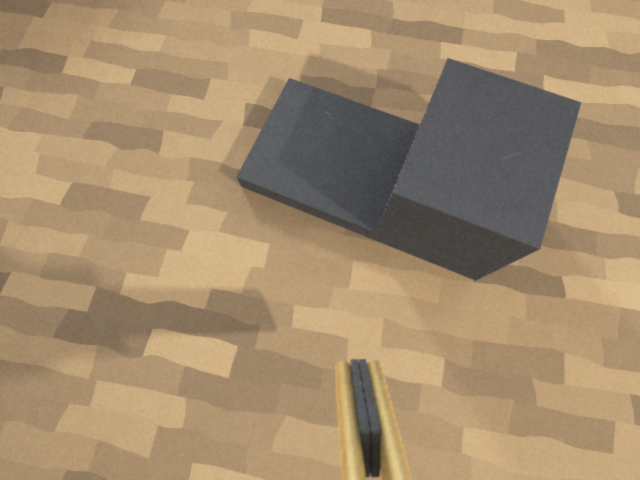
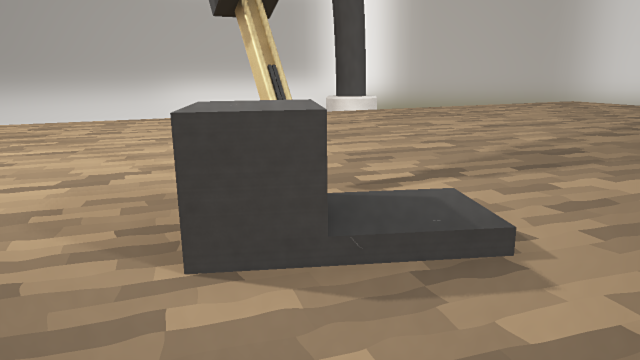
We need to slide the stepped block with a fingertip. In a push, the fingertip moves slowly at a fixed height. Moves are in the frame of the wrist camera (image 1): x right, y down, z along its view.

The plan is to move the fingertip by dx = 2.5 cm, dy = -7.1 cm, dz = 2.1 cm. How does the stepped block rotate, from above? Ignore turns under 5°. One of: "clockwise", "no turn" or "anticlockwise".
clockwise
